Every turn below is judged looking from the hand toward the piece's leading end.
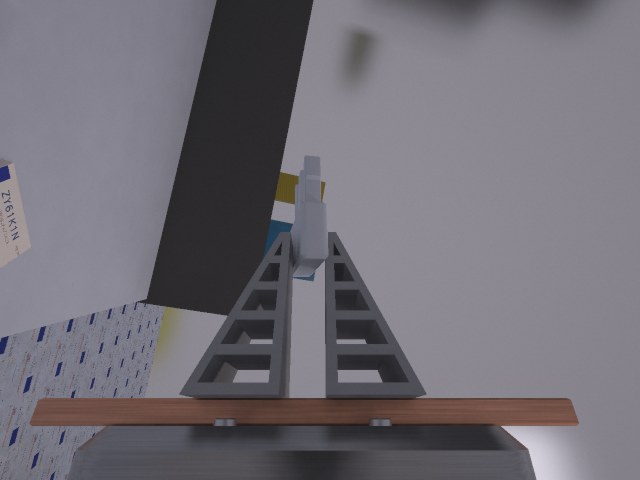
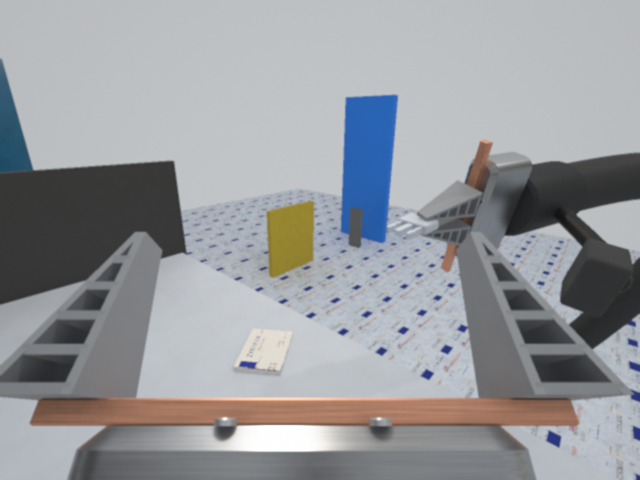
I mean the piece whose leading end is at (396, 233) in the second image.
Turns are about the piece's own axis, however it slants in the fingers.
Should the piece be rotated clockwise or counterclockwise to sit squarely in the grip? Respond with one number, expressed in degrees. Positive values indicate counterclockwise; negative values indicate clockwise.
12.2
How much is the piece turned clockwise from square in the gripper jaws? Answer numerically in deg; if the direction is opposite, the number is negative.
12.2
